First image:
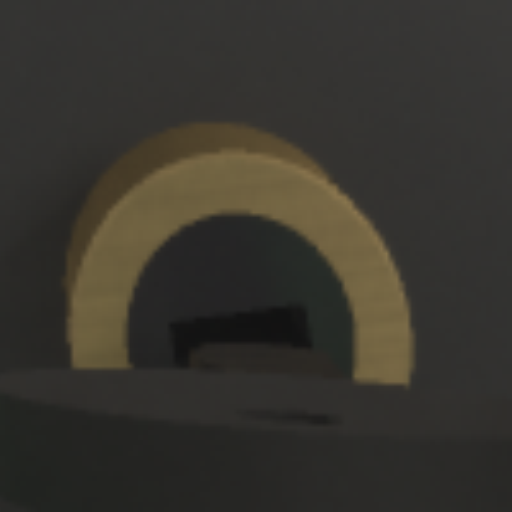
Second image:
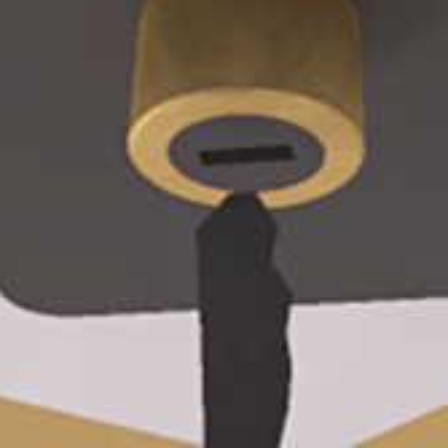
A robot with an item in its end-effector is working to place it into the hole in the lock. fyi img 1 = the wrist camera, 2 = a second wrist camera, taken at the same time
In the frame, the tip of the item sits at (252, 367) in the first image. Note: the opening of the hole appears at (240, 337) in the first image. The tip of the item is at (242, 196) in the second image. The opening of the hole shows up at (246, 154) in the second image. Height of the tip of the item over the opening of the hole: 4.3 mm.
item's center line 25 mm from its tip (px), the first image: (267, 409)
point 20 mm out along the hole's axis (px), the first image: (282, 434)
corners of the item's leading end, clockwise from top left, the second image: (228, 193), (256, 191), (256, 200), (228, 202)
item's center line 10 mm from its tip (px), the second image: (249, 318)
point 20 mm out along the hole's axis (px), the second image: (239, 387)
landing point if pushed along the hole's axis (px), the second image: (243, 151)
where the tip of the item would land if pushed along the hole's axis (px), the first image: (244, 348)

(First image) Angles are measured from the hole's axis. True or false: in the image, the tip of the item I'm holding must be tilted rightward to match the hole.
False

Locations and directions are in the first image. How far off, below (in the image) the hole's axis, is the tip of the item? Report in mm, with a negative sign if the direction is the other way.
0.6

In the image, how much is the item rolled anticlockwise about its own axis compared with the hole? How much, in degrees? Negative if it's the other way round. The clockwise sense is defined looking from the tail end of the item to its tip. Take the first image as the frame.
-9.7

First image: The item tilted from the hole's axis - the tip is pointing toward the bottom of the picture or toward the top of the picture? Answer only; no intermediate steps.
down

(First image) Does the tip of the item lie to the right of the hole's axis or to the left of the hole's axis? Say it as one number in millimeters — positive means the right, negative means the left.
0.2

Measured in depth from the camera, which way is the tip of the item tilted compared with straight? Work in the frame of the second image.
Toward the camera

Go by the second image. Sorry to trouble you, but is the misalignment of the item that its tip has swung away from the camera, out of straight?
No
